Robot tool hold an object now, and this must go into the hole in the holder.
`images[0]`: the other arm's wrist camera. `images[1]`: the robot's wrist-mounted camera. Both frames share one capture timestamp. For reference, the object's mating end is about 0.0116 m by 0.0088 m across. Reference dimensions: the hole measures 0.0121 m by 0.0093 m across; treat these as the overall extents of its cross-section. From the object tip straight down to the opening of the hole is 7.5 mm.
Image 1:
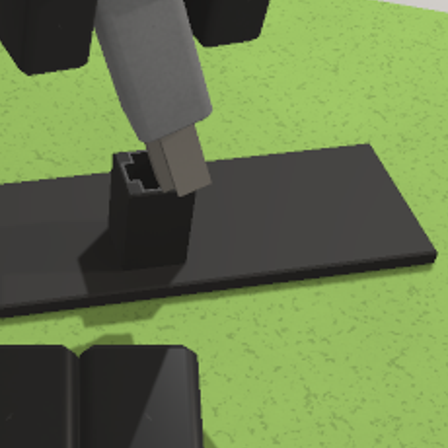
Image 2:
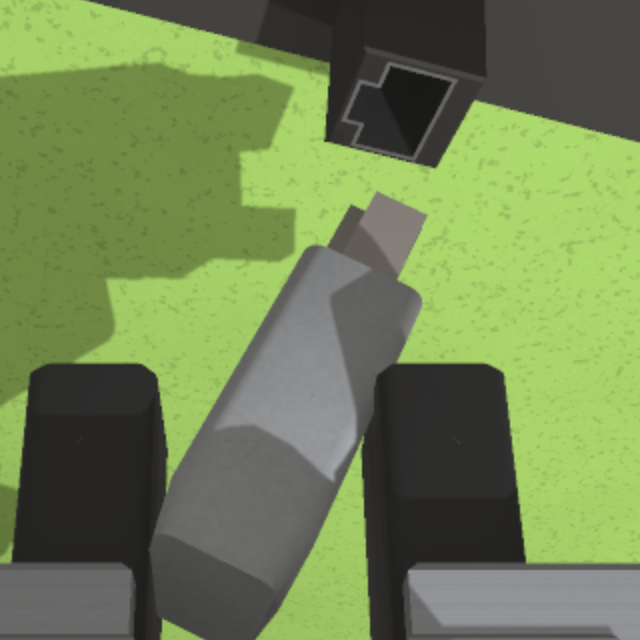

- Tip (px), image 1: (186, 175)
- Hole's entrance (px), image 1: (153, 169)
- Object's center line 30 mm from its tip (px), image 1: (143, 36)
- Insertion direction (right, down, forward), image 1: [-0.01, 0.63, 0.78]
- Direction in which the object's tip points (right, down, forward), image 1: [0.33, 0.63, 0.70]
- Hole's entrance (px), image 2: (402, 113)
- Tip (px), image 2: (386, 237)
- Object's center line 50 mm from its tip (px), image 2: (225, 551)
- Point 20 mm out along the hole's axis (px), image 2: (398, 250)
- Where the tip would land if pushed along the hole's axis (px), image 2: (388, 190)
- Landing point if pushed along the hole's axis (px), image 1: (182, 206)

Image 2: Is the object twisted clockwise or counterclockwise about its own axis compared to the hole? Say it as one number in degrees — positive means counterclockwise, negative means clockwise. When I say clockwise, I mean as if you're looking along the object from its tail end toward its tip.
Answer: 2

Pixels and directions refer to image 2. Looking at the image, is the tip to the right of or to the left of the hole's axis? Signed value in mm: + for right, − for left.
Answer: -1.3

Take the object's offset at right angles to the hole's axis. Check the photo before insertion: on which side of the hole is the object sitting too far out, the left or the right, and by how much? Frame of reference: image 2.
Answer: The left, 1.3 mm

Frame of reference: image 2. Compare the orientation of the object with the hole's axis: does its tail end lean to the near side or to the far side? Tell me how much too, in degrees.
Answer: Near side, 13 degrees

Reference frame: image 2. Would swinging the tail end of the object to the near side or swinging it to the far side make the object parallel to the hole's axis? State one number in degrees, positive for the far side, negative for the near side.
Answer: 13

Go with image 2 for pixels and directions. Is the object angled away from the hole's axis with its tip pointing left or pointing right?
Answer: Right

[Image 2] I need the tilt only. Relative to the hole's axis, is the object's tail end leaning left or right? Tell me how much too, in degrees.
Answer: Left, 16 degrees

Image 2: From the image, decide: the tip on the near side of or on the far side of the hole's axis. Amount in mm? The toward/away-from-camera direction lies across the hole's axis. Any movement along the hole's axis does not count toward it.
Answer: Far side, 12.6 mm

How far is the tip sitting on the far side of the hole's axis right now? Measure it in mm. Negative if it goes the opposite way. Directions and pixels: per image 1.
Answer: -10.8

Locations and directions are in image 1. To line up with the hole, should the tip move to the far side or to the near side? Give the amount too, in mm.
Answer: Far side, 10.8 mm

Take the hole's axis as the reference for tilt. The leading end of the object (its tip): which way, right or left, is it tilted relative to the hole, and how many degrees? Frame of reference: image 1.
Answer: Right, 20°
